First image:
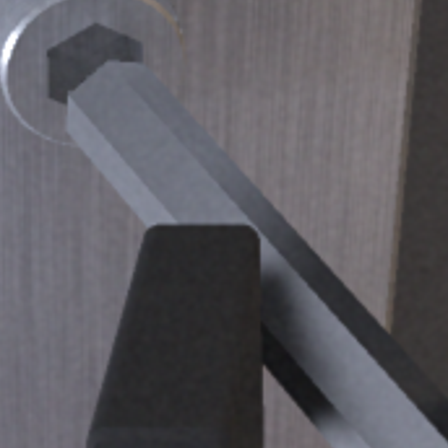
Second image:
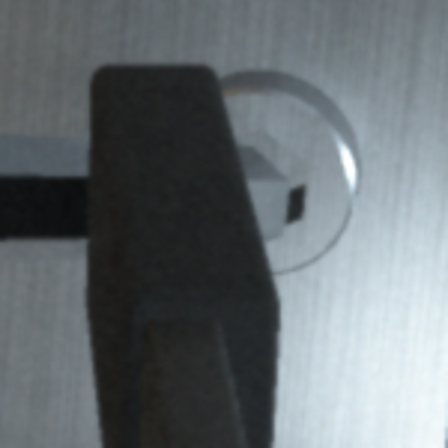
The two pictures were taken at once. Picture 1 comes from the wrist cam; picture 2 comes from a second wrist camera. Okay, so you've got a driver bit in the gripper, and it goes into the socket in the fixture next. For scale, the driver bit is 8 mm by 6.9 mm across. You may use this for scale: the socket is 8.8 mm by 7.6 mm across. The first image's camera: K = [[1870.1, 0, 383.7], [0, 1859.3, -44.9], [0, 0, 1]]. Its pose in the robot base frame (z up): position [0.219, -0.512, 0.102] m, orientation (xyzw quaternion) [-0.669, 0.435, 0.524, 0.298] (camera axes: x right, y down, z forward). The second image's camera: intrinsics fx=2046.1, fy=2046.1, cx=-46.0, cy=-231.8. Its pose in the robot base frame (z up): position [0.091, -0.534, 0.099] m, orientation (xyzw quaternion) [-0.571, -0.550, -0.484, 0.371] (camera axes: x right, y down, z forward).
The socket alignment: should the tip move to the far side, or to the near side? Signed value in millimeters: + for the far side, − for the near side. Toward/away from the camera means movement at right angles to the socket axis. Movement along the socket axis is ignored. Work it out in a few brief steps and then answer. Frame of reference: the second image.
The second image: tip at (249, 199), socket at (255, 183)
The first image: tip at (102, 93), socket at (95, 70)
Let g be the gap along the axis, d the offset away from the second image's camera, and s the offset to the right in the second image
s ≈ 0.0 mm
In the second image it looks 1.3 mm out along the axis: 0.34 g + 0.94 d = 1.3
In the first image it looks 1.9 mm out along the axis: 0.52 g - 0.75 d - 0.42 s = 1.9
Solving: g = 3.7 mm, d = 0.0 mm
Final answer: 0.0
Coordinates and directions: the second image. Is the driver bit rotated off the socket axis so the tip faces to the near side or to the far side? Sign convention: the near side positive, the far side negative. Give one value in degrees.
-7
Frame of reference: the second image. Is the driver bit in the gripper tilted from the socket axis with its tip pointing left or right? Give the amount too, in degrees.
Right, 27°
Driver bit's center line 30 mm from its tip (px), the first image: (332, 356)
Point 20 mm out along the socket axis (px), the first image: (134, 210)
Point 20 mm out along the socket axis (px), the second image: (217, 277)
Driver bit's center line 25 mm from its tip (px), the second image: (56, 198)
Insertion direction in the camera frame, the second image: [0.27, -0.12, 0.96]
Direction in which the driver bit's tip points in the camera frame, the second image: [0.61, 0.17, 0.77]
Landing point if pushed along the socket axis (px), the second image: (255, 184)
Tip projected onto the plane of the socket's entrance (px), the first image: (95, 69)
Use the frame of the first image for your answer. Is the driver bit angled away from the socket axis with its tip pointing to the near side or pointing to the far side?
Near side
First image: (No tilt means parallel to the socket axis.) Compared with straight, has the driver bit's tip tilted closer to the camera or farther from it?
Closer to the camera.
